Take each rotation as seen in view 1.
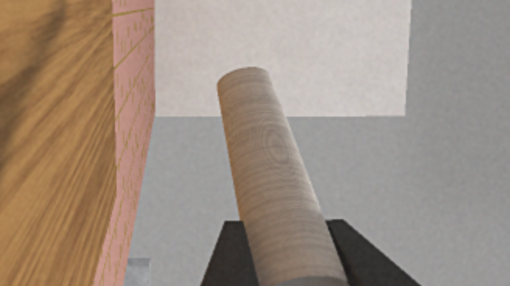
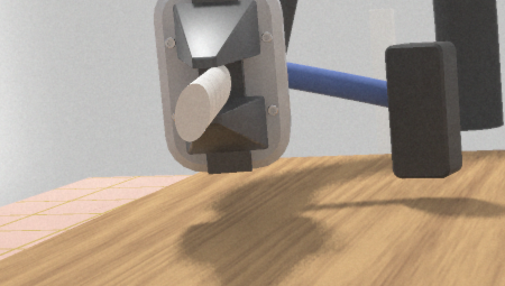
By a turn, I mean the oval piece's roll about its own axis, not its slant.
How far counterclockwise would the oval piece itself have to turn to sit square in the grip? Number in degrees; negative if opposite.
-14
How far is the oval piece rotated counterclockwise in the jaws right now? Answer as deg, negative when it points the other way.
14
